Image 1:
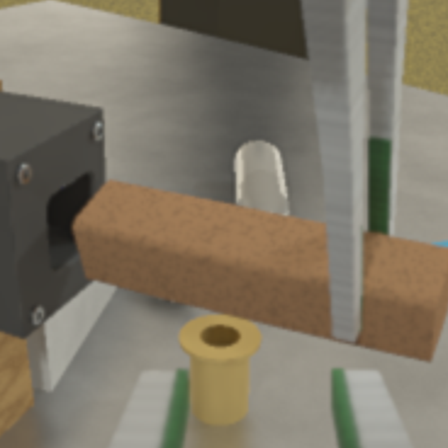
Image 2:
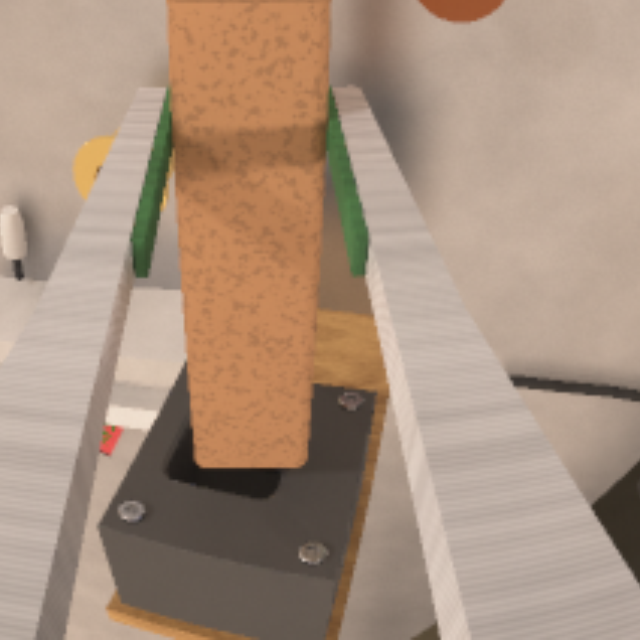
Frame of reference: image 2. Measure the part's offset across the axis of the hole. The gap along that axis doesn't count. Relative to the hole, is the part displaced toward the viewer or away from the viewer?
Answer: Toward the viewer
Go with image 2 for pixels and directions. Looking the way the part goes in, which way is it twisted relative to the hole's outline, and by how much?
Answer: Counterclockwise, 15.5°
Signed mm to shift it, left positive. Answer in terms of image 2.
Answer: 4 mm
